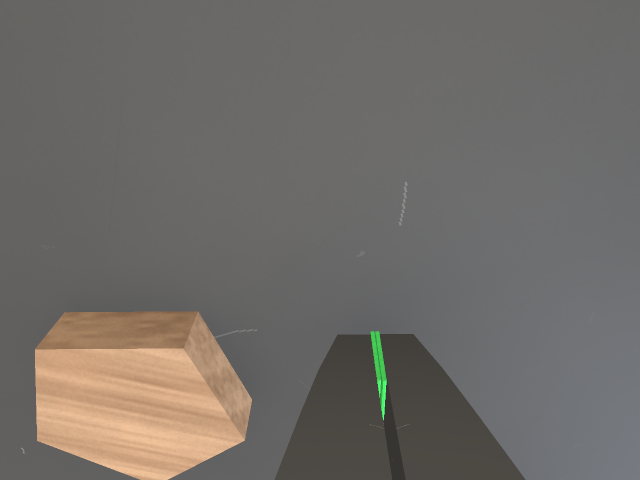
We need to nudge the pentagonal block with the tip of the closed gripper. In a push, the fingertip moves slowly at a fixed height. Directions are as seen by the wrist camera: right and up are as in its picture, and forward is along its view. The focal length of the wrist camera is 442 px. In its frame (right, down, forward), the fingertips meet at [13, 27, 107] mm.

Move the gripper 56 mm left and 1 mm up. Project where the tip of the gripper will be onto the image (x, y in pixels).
[141, 345]

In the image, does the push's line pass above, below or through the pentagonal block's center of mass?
Above it

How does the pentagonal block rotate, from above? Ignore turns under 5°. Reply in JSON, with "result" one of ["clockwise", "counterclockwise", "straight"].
{"result": "counterclockwise"}
